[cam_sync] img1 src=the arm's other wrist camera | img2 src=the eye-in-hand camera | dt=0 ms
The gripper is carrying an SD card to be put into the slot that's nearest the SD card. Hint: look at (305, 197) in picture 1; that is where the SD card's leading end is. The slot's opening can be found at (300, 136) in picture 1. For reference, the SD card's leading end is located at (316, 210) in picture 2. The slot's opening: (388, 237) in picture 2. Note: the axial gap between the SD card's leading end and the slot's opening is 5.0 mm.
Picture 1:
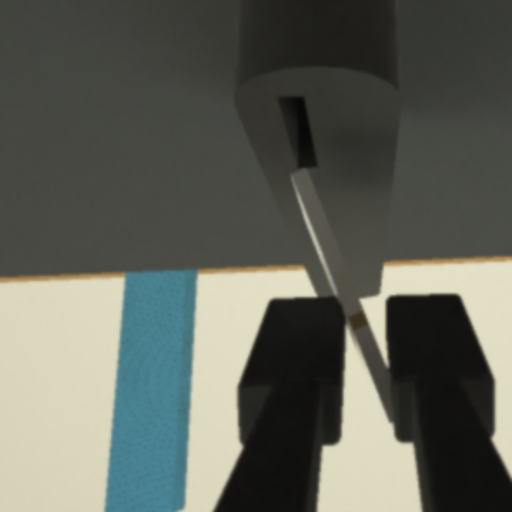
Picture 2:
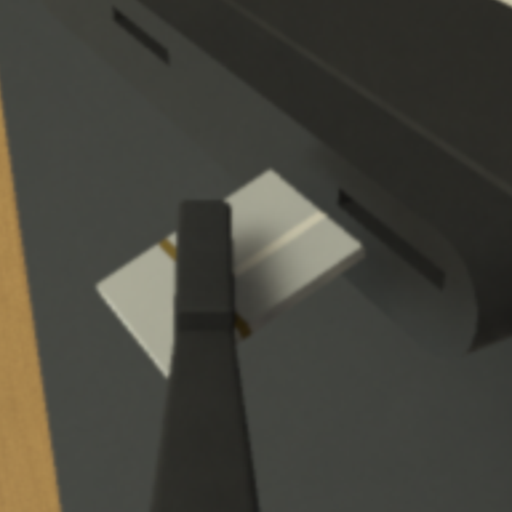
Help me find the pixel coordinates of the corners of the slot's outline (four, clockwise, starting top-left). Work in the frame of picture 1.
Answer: (276, 96), (304, 95), (318, 167), (297, 168)
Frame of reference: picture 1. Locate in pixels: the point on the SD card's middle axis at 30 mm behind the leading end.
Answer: (388, 405)
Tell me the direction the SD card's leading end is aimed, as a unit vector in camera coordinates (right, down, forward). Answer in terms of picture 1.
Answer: [-0.39, -0.87, 0.31]
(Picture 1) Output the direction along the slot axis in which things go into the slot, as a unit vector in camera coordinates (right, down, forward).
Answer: [-0.03, -0.94, 0.33]
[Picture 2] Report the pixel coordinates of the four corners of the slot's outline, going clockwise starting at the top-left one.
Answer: (338, 187), (445, 273), (442, 292), (337, 205)
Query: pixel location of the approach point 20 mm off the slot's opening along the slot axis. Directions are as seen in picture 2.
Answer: (264, 276)
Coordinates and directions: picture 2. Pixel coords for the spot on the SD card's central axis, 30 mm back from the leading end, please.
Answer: (145, 325)
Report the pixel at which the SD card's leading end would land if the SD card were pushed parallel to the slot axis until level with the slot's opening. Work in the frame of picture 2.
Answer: (345, 201)
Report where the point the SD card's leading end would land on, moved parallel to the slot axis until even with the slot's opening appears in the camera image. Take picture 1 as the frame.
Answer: (305, 163)
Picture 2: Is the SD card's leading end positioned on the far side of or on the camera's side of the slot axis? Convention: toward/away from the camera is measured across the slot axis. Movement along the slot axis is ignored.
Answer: Far side
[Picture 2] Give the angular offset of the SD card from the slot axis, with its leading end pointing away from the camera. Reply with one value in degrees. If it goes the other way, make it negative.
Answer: -13
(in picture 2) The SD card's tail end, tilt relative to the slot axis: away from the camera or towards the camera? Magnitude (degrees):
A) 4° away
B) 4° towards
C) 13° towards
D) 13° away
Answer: D
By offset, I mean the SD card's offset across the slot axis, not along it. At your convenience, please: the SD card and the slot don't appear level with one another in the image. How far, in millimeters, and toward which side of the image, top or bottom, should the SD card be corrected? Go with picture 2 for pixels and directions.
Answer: Toward the bottom, 6.6 mm
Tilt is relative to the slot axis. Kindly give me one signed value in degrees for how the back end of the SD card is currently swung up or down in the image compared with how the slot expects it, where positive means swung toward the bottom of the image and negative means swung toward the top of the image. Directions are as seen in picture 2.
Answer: +17°
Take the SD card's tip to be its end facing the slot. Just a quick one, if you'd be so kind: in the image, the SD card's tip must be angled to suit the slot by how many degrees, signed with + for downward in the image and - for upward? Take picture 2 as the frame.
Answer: +17°
